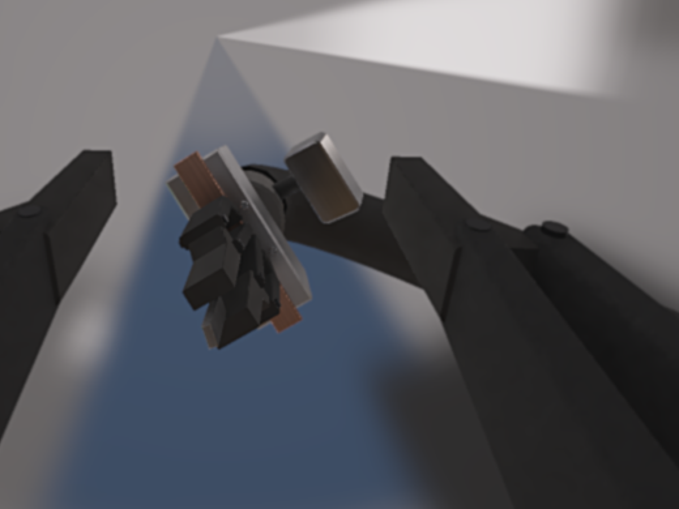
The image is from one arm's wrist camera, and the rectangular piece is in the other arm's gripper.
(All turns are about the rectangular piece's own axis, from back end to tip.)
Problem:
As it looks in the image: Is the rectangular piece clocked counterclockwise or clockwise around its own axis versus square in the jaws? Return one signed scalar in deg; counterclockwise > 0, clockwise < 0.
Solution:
-13.6
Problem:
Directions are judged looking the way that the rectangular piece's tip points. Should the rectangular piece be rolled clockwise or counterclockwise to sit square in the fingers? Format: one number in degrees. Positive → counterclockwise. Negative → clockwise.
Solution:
-13.6
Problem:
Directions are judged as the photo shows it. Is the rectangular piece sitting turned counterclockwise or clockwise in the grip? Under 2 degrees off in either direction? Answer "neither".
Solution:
Clockwise
